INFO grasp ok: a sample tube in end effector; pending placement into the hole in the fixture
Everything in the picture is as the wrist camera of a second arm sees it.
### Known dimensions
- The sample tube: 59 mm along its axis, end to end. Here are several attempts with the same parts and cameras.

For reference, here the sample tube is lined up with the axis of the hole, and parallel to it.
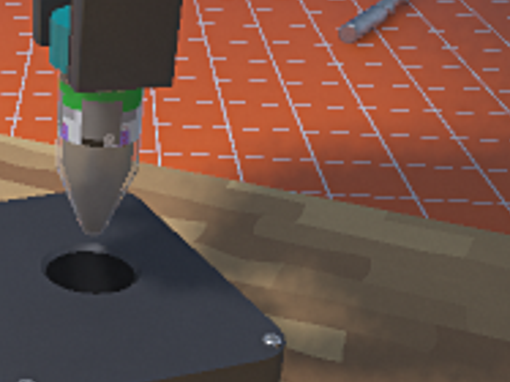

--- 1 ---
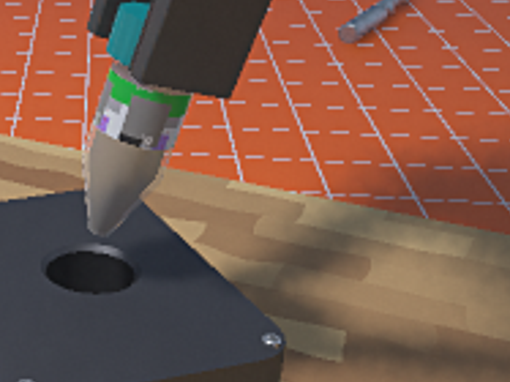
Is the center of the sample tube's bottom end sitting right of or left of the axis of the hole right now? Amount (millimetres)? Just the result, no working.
Right, 2 mm
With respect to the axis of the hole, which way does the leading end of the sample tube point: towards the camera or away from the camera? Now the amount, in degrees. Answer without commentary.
Towards, 4.6 degrees
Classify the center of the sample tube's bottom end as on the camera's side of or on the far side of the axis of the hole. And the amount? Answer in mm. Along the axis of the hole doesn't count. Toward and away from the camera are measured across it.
Camera's side, 3 mm
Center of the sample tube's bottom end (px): (98,231)

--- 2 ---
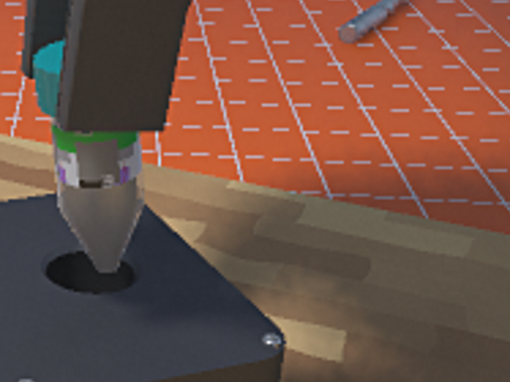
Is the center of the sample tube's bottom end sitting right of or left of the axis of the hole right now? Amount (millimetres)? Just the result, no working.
Right, 4 mm
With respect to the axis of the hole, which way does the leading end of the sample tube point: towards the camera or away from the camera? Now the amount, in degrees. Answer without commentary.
Away, 2.3 degrees
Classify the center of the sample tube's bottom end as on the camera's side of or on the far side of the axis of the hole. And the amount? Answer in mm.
Camera's side, 11 mm
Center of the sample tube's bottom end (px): (106,267)
